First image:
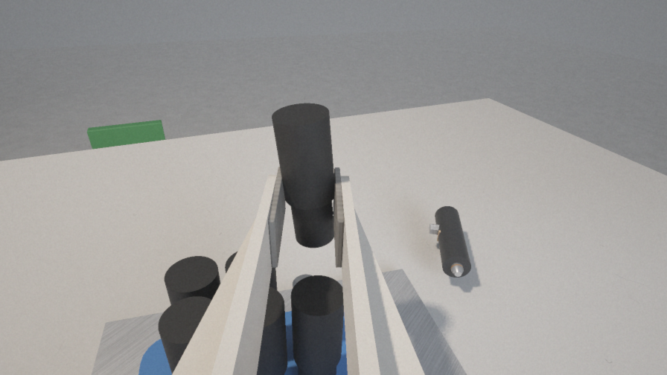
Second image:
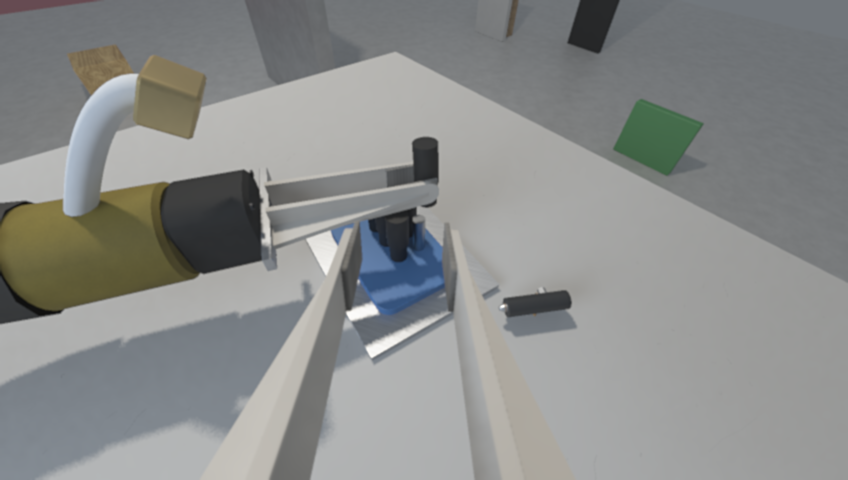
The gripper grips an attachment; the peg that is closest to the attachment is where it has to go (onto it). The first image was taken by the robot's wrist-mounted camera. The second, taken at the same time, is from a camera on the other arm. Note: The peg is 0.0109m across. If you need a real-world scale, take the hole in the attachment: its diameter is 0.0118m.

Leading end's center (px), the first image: (315, 235)
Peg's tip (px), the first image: (305, 283)
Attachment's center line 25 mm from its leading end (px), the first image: (308, 181)
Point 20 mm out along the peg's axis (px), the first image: (305, 245)
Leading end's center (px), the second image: (427, 202)
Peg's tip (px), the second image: (419, 219)
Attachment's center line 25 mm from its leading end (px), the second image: (426, 175)
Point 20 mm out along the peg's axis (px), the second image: (419, 201)
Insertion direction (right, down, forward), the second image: [-0.02, 0.67, 0.75]
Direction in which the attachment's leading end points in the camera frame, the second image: [0.04, 0.73, 0.69]
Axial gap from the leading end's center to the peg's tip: 21.0 mm
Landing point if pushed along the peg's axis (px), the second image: (426, 220)
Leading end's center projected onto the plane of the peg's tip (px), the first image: (315, 274)
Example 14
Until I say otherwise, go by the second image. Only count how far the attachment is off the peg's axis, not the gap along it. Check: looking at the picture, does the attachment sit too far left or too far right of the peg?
Too far right
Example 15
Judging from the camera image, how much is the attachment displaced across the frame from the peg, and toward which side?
6.2 mm toward the right
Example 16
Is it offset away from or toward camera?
Toward
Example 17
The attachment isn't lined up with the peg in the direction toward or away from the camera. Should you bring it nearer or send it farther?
Farther
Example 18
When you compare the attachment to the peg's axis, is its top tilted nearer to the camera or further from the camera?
Further
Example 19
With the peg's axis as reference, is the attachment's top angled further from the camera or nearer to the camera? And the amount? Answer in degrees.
Further, 5°
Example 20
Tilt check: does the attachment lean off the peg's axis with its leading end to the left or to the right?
Right
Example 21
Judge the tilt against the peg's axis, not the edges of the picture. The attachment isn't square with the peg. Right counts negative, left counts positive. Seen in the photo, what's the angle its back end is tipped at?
3°
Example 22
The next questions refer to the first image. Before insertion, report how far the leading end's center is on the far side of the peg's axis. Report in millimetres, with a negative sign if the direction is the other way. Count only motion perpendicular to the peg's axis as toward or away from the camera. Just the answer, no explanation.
5.1
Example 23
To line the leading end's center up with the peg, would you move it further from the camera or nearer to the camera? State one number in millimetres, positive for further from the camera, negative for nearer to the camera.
-5.1
